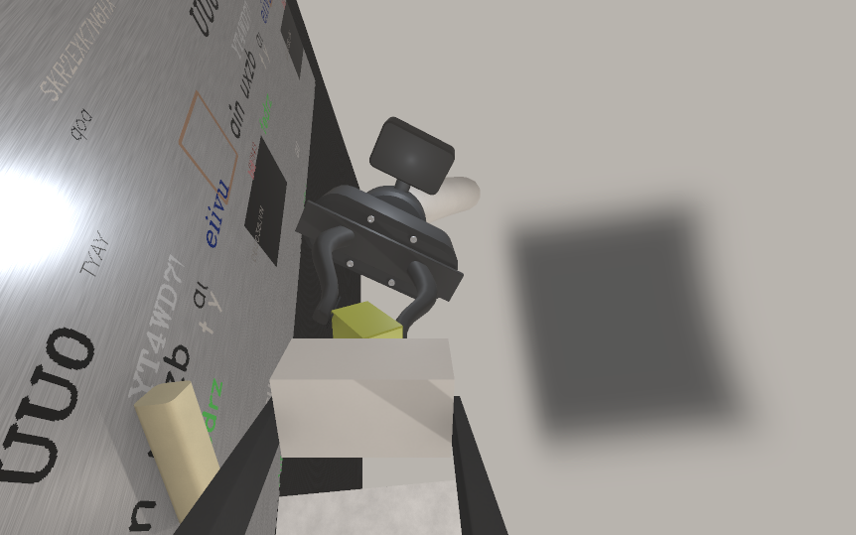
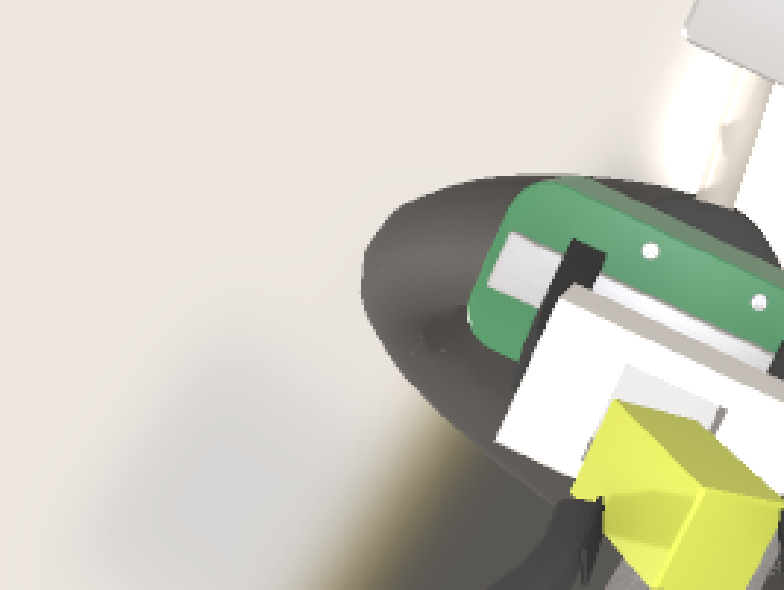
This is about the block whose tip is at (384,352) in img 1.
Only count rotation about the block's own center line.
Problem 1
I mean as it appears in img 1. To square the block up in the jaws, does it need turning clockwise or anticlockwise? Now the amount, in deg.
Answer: 31° clockwise

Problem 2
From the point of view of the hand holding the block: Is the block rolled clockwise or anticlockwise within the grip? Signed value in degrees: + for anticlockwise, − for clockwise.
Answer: -31

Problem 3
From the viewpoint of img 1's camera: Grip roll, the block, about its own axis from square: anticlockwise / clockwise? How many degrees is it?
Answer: 31° anticlockwise
